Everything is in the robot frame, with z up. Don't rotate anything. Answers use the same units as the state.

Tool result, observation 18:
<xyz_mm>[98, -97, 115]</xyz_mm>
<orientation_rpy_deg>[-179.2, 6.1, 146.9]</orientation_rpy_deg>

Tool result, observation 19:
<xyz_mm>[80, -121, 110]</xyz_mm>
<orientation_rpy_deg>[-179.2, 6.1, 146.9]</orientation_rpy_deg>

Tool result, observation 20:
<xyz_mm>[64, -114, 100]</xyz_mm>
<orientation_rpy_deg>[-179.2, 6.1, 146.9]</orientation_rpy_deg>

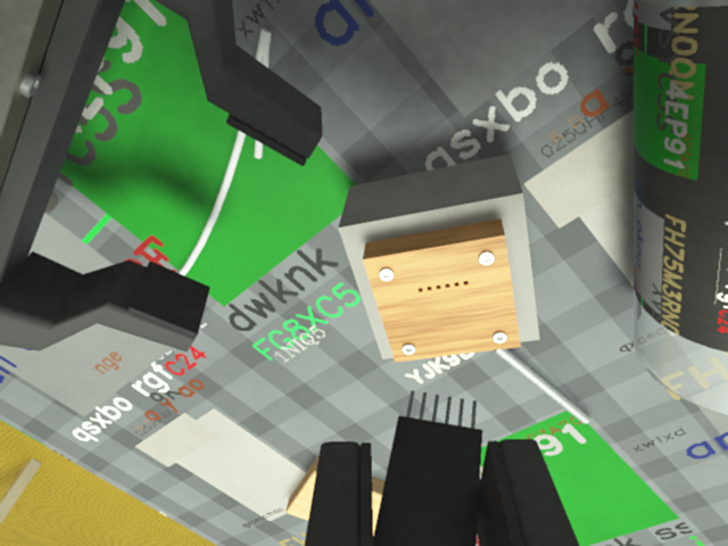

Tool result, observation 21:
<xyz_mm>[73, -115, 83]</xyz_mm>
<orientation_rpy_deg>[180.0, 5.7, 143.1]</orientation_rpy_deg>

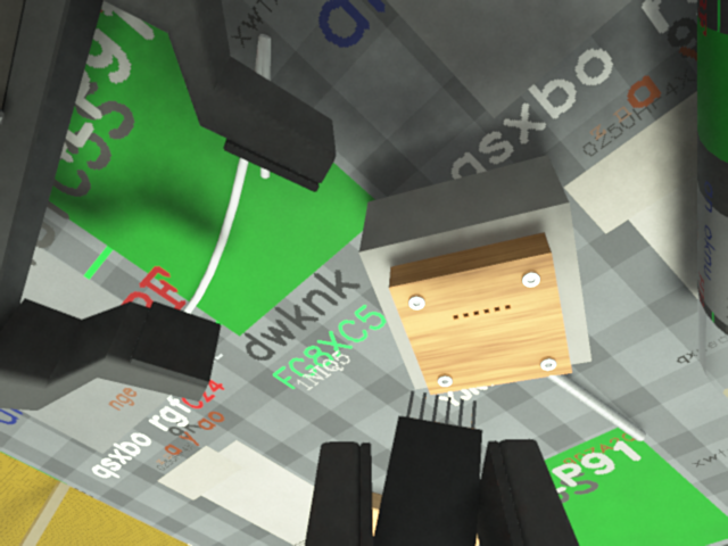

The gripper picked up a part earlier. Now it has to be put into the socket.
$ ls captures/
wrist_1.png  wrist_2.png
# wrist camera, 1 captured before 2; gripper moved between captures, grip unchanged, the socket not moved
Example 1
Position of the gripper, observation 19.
[80, -121, 110]

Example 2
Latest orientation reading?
[180.0, 5.7, 143.1]
